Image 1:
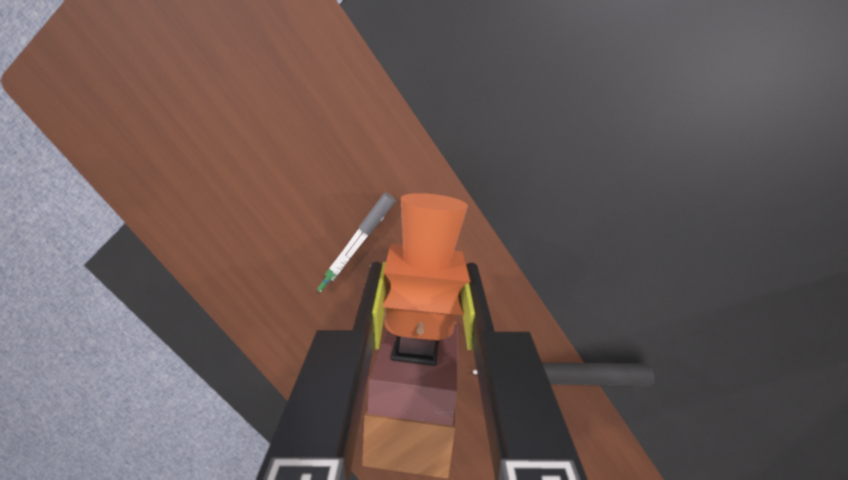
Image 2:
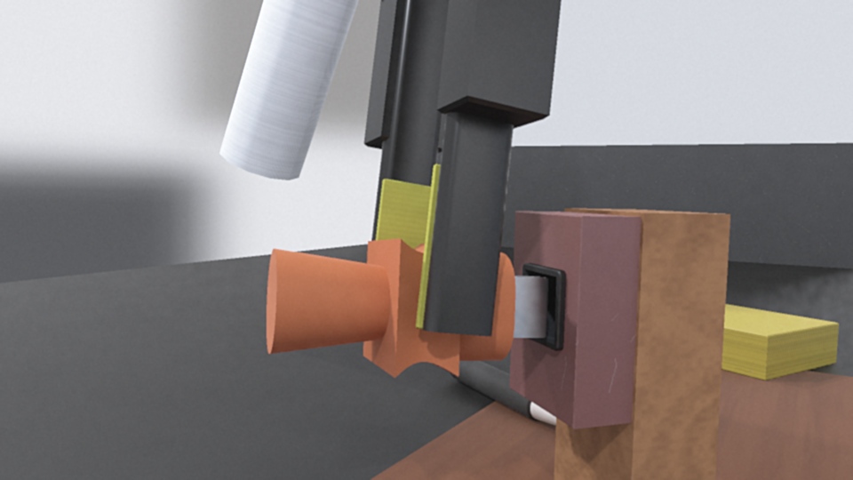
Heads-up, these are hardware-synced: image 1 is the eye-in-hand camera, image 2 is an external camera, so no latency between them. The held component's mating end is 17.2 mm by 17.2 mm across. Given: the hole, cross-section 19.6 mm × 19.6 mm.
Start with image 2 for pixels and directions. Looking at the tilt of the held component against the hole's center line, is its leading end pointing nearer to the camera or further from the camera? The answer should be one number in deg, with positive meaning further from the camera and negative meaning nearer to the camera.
-1
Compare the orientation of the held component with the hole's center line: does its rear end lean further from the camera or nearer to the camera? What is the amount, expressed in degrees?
further, 1°
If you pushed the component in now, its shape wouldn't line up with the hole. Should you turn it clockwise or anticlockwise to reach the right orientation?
Turn it clockwise.
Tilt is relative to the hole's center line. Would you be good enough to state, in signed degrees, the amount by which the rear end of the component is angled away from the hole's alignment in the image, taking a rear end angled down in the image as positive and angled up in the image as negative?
-3°
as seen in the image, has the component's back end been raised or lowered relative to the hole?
it's been raised.
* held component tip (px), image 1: (416, 344)
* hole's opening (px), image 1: (416, 346)
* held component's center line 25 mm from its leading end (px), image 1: (421, 302)
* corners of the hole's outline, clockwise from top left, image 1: (400, 334), (435, 338), (433, 360), (394, 355)
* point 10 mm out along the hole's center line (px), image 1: (417, 329)
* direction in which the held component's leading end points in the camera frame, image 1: [-0.11, 0.93, 0.35]
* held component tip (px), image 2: (534, 305)
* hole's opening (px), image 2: (538, 305)
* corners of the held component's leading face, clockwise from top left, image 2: (523, 277), (548, 279), (546, 336), (521, 329)
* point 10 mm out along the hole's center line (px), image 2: (508, 306)
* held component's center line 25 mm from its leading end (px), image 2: (455, 304)
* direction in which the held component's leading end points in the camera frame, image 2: [0.95, 0.05, 0.31]
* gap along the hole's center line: 1.4 mm
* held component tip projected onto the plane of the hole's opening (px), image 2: (538, 305)
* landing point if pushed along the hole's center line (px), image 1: (416, 346)
